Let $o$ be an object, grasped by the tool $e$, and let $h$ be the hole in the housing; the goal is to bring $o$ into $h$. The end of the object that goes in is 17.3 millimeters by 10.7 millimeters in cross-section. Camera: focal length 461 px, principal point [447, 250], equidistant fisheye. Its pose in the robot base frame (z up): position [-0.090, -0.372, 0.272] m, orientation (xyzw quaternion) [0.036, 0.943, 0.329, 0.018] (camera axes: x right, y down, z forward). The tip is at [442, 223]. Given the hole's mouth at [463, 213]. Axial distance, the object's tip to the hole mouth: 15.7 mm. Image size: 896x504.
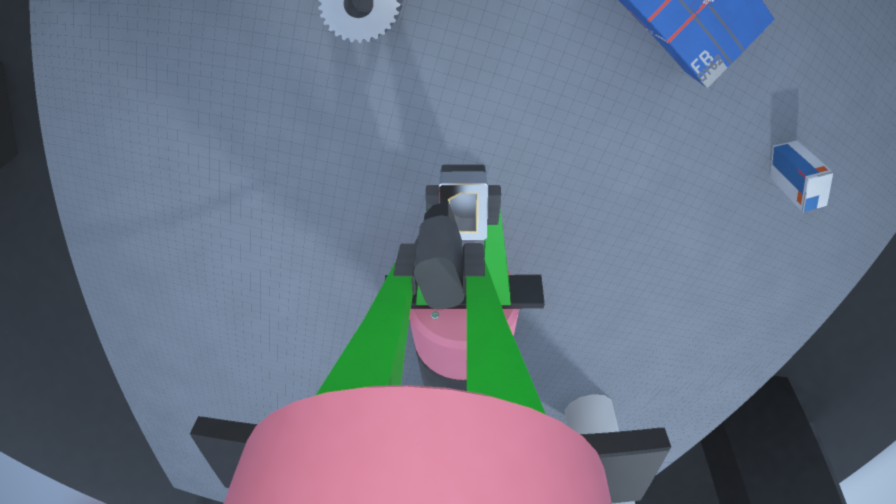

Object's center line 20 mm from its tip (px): [441, 249]
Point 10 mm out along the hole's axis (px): [463, 224]
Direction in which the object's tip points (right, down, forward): [0.01, -0.51, 0.86]
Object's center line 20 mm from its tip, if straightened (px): [440, 249]
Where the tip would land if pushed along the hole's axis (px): [443, 206]

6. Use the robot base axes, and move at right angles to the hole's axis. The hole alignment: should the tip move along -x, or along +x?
-x

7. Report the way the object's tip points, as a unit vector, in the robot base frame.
[0.01, 0.13, -0.99]

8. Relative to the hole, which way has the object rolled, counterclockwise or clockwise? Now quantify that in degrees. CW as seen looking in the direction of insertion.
16.6 degrees counterclockwise

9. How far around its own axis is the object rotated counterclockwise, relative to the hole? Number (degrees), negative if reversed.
+16.6

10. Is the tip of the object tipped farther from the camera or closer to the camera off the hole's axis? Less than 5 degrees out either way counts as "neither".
neither

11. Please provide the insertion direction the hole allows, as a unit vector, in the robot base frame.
[-0.01, 0.13, -0.99]

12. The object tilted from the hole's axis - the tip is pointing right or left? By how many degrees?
0.9 degrees left

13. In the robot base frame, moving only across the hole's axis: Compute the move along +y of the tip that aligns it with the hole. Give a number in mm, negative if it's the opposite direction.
+3.8

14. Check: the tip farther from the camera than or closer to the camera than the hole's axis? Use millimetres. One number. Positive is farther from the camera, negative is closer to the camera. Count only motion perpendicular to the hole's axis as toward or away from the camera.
-3.0

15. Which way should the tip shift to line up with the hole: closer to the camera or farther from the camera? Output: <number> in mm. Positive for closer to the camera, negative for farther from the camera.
-3.0
